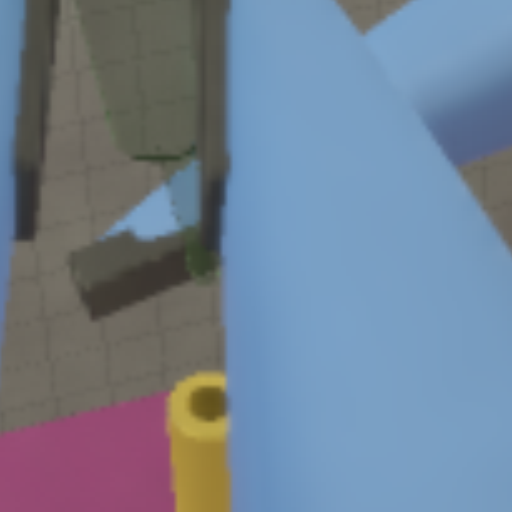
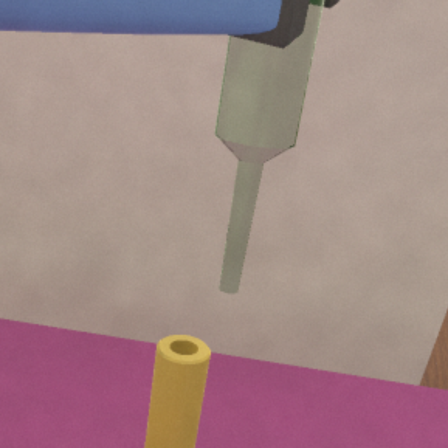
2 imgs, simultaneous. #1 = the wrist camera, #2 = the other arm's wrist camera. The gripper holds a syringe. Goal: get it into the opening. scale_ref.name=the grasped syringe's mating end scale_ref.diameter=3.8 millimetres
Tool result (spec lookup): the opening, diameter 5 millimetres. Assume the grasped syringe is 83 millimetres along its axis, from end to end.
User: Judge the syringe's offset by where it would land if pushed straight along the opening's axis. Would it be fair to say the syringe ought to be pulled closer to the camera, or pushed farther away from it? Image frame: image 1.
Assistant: pulled
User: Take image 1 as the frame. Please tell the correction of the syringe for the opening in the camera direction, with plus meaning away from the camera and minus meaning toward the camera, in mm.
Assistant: -6 mm
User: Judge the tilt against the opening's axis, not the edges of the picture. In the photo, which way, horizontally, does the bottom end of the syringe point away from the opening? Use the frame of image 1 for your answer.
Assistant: Right
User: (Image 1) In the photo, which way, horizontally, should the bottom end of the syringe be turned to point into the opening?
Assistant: Left
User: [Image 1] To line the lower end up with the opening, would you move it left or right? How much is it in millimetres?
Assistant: left, 1 mm
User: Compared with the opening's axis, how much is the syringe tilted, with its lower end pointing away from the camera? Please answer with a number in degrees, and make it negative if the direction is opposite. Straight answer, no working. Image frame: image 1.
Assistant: 2
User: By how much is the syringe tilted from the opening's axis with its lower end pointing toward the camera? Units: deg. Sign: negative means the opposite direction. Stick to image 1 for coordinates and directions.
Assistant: -2
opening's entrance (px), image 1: (209, 403)
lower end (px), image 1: (206, 276)
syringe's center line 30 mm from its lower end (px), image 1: (153, 65)
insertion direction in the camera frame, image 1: [0.09, 0.84, 0.54]
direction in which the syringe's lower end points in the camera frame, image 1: [0.22, 0.80, 0.55]
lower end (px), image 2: (228, 290)
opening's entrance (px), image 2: (183, 347)
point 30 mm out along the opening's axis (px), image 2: (209, 172)
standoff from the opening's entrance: 13 mm
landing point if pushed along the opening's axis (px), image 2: (216, 359)
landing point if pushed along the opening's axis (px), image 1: (211, 360)
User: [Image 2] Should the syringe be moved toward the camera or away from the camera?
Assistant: away from the camera
